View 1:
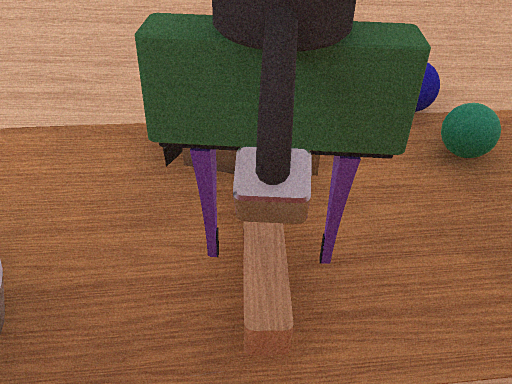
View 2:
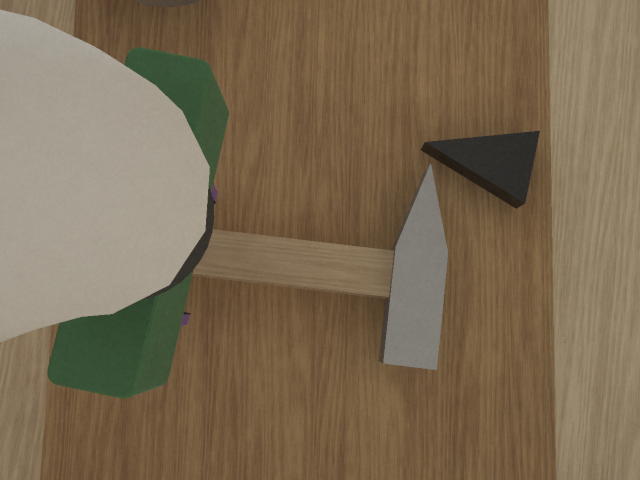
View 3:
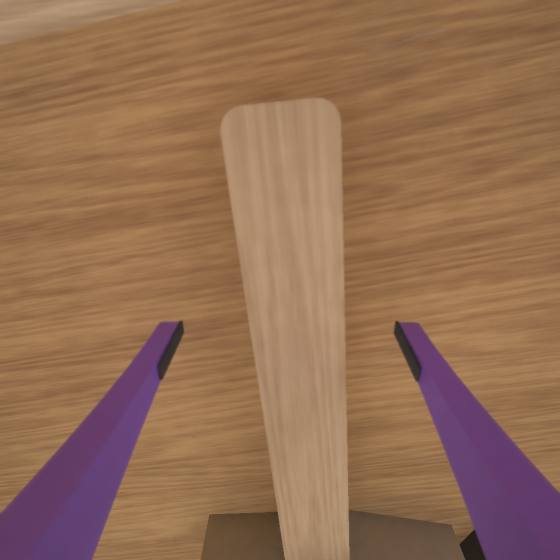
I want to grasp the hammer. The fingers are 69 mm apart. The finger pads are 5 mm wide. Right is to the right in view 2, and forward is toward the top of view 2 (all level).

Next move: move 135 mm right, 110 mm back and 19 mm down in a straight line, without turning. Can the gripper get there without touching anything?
No
